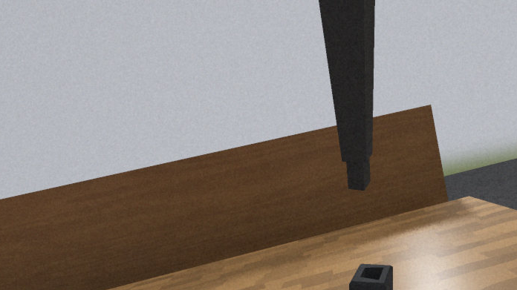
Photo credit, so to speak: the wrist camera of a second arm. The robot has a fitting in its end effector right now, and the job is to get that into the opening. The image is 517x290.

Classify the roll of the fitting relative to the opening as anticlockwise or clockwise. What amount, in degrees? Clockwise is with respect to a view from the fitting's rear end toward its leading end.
1° clockwise
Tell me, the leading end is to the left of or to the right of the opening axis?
left
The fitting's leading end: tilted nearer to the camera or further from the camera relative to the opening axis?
further
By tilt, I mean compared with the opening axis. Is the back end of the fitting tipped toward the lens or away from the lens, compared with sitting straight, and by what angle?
Toward the lens, 9°
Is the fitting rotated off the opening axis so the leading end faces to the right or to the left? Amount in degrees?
1° right
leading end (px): (359, 185)
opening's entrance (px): (371, 272)
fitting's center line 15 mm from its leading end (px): (353, 85)
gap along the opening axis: 14.9 mm
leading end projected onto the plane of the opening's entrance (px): (362, 271)
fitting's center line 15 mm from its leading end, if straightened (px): (355, 85)
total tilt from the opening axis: 9°
